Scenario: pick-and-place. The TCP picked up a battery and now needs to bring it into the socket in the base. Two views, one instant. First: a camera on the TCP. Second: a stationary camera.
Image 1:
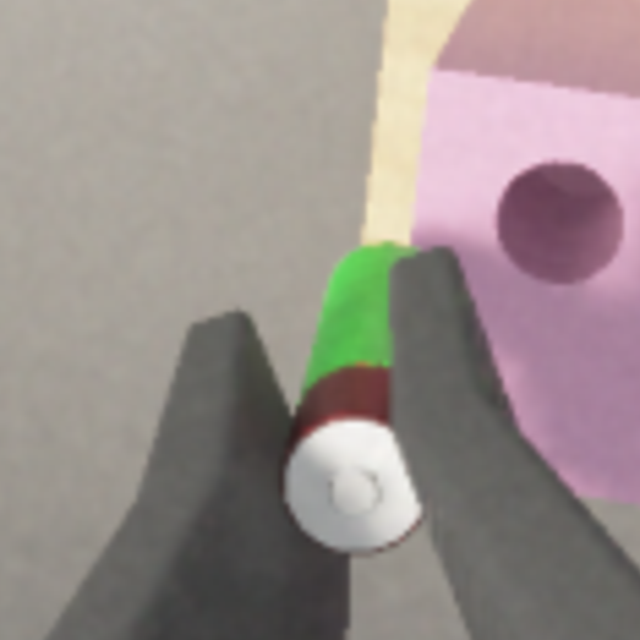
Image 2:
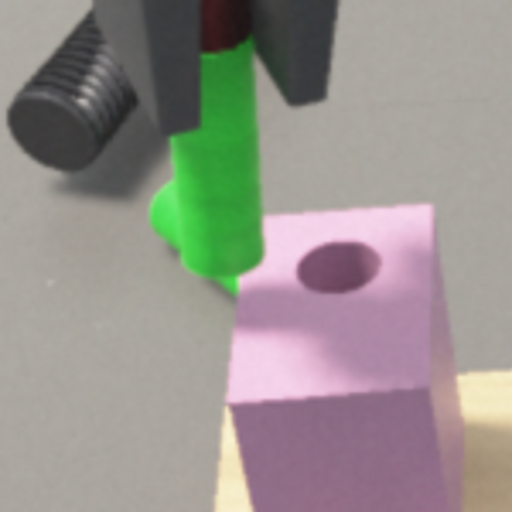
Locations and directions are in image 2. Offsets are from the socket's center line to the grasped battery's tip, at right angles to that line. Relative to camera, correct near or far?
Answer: Far
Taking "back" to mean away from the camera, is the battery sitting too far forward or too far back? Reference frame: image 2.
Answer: too far forward
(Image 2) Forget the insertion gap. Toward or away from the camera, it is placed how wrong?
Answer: Too much toward the camera
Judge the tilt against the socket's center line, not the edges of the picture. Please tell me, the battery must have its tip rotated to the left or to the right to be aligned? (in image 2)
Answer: To the right.
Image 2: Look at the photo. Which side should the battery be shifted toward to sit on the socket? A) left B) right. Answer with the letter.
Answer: B
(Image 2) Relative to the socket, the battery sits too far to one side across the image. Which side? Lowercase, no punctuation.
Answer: left
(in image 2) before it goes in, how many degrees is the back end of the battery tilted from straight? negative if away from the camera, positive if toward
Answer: -2°
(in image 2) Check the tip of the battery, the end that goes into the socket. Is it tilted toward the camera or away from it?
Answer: Toward the camera
